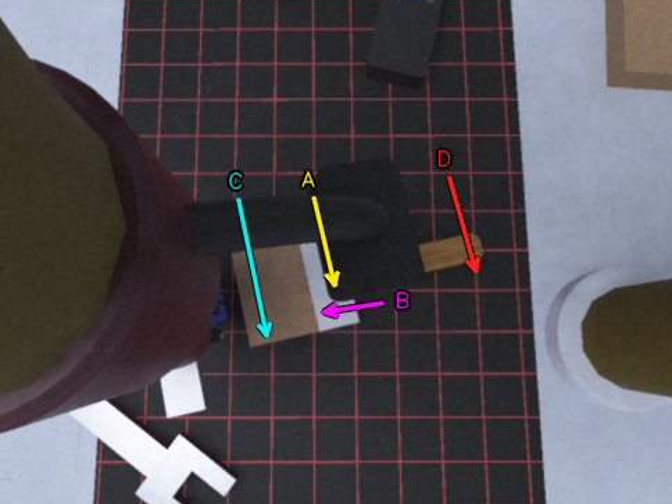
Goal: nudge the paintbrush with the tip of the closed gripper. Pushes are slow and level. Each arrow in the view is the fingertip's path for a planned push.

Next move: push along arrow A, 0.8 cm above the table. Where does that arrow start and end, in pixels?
From (314, 198) to (334, 284)

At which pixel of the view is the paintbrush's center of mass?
(333, 279)

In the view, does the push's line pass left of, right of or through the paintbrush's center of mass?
Through it

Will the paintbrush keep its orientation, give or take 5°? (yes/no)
yes
